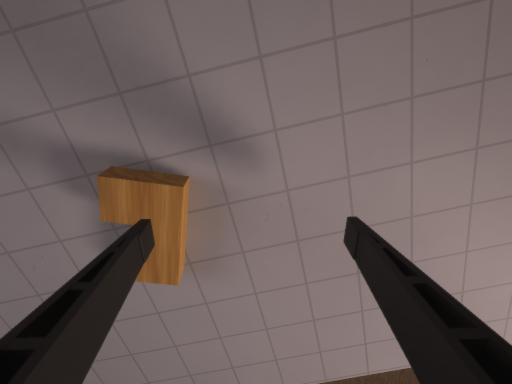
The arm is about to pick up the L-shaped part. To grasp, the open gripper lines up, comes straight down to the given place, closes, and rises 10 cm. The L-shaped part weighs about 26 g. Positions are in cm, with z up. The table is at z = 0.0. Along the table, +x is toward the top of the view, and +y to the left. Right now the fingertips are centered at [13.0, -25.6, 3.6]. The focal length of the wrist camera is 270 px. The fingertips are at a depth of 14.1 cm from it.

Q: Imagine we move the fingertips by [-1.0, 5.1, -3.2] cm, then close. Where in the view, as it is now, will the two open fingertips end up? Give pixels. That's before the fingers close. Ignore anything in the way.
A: [90, 219] and [248, 217]

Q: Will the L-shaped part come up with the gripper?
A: Yes
